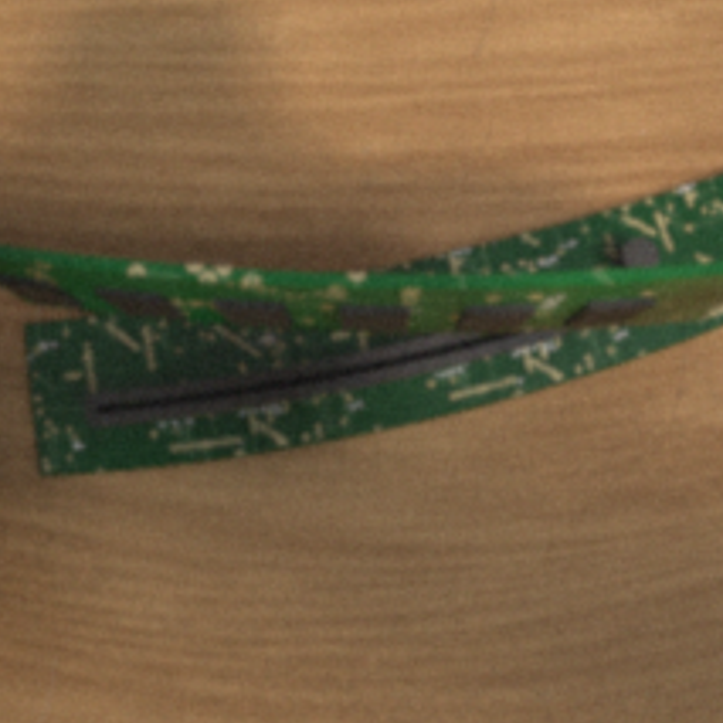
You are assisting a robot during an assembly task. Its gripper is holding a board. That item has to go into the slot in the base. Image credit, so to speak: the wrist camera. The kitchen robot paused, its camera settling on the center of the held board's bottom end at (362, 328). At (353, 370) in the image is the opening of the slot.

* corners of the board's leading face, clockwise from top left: (47, 296), (680, 311), (681, 321), (46, 307)
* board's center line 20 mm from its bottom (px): (360, 302)
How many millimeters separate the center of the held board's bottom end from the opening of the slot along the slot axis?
Can't tell exactly from nearly end-on: roughly 29 to 45 mm. A look from the side would settle it.
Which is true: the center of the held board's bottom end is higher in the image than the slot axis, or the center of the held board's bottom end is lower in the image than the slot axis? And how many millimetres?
2.5 mm higher
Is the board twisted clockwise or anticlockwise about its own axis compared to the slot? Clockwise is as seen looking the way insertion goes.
clockwise
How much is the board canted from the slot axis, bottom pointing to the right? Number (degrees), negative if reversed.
1
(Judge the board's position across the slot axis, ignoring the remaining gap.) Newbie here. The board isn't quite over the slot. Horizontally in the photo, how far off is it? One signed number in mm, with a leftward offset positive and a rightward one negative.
-0.9 mm
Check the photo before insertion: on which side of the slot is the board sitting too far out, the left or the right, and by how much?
The right, 0.9 mm
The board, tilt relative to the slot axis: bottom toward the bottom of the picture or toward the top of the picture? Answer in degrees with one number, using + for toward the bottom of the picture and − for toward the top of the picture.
0
